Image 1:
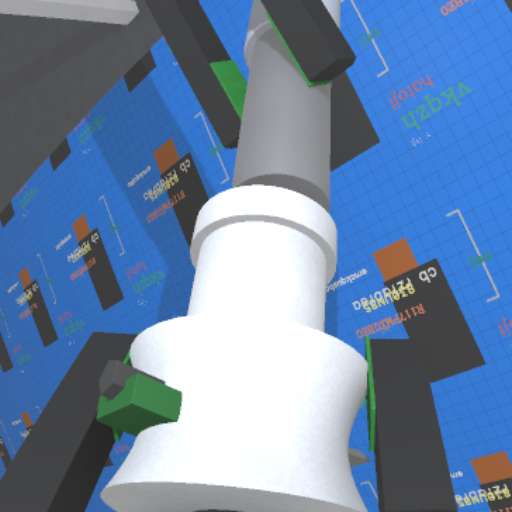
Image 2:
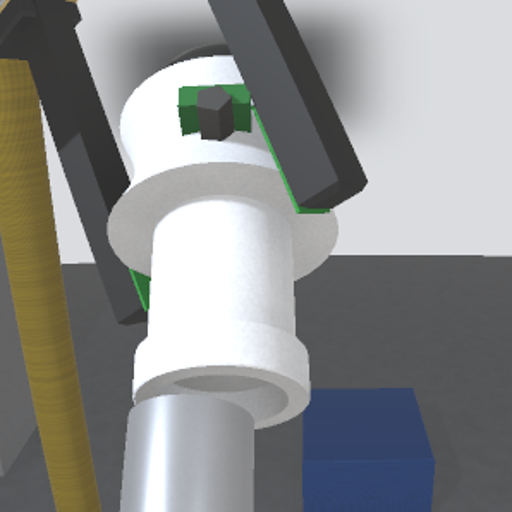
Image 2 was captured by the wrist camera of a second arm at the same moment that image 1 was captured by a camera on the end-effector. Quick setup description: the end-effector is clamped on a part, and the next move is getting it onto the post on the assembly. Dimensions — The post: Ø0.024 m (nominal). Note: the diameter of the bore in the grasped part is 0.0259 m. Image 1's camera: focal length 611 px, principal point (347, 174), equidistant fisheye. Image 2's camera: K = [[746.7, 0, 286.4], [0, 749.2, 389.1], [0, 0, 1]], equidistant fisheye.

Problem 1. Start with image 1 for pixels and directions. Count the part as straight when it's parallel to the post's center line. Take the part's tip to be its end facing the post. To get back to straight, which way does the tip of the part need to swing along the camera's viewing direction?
Toward the camera

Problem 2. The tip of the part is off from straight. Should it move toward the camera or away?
toward

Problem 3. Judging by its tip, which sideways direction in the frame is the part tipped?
Right

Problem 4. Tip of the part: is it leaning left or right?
Right.

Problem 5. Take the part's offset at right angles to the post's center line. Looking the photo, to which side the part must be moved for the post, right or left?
Right

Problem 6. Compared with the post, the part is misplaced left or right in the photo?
Left

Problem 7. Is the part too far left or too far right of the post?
left

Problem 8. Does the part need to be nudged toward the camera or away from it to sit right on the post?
Toward it

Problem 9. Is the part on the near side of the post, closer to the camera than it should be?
No

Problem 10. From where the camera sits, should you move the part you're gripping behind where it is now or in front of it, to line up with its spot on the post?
In front
